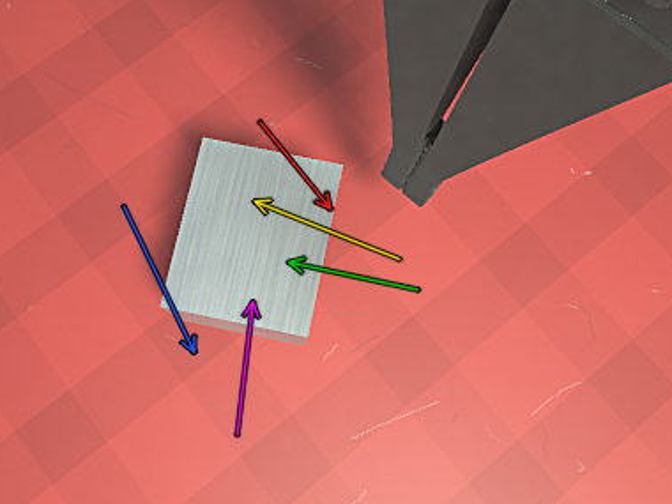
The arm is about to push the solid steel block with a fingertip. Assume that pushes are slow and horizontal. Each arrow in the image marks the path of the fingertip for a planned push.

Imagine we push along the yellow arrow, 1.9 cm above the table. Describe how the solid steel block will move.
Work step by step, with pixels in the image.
The push goes from [399, 259] to [255, 201].
In the image, it goes mostly left.
The center of mass is at [256, 247].
The push's line passes above the center of mass.
Pushing left, above the center of mass, turns it counterclockwise.
Answer: It slides, and turns counterclockwise by about 45° (seen from above).
